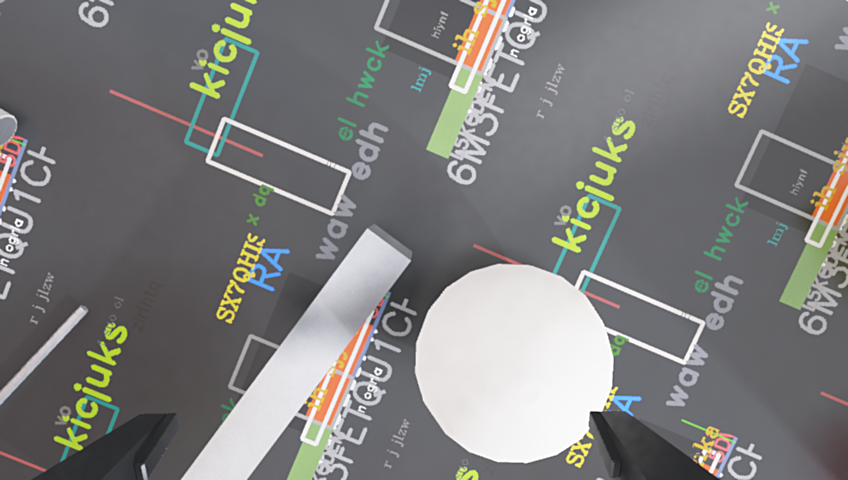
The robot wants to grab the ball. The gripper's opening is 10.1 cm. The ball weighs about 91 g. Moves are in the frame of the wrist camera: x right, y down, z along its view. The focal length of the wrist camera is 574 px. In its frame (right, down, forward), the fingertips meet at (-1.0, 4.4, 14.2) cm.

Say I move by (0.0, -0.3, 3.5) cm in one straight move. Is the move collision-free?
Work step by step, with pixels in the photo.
Path of the gripper's tip: (383, 418) to (391, 373)
Height above the table: 9.0 cm to 5.4 cm
After 2.5 cm, a finger hits the ball at (564, 389).
Answer: No.
